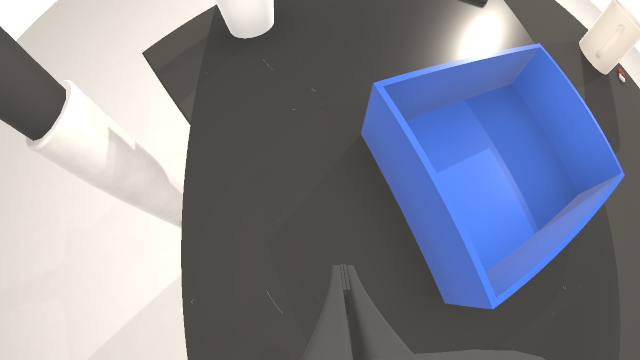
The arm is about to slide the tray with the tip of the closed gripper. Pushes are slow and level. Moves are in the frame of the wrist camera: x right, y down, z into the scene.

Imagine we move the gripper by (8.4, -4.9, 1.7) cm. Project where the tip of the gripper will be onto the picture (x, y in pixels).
(477, 177)

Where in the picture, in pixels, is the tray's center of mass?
(507, 158)

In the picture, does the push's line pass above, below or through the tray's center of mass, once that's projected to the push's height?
Through it

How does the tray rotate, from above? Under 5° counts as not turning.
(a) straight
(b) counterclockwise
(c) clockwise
a

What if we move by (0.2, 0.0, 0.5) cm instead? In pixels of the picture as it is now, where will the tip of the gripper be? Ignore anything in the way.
(345, 272)

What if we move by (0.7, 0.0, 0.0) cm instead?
(356, 275)

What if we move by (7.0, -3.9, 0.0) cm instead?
(472, 196)

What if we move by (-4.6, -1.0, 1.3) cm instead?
(255, 250)

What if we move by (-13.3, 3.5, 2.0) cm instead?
(143, 300)

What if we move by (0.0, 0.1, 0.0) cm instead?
(342, 277)

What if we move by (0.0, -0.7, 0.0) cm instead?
(342, 262)
